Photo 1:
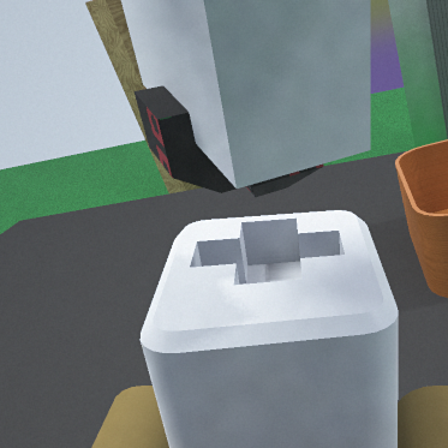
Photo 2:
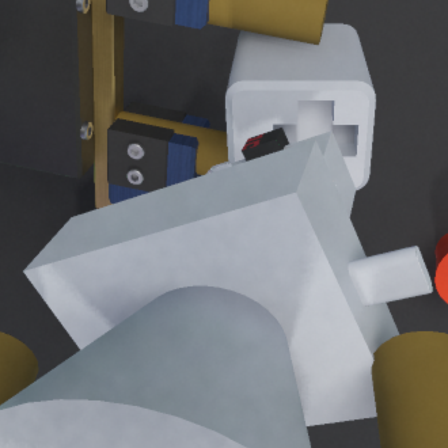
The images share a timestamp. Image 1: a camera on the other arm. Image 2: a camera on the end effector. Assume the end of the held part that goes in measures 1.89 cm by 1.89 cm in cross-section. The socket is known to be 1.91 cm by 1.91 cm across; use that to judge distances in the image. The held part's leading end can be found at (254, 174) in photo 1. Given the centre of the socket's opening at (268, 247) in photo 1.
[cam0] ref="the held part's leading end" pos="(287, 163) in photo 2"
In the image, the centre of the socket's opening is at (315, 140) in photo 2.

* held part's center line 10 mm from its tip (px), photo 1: (240, 84)
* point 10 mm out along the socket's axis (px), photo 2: (316, 161)
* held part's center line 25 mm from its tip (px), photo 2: (260, 226)
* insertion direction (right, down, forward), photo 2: [0.01, -0.56, 0.83]
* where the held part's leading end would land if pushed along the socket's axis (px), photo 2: (287, 139)
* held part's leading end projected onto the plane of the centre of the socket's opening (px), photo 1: (266, 269)
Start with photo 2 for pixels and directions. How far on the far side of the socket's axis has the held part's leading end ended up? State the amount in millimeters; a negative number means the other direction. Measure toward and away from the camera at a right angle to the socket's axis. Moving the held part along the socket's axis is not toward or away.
-0.5
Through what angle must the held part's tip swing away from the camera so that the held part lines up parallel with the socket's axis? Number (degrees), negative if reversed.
-1
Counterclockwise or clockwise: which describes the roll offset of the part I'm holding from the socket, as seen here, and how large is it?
Counterclockwise, 24°.
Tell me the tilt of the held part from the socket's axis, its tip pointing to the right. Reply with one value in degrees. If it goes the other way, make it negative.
11
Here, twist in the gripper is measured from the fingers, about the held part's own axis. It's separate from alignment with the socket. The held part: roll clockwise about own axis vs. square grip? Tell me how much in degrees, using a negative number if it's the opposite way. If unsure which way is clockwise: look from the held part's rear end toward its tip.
-24
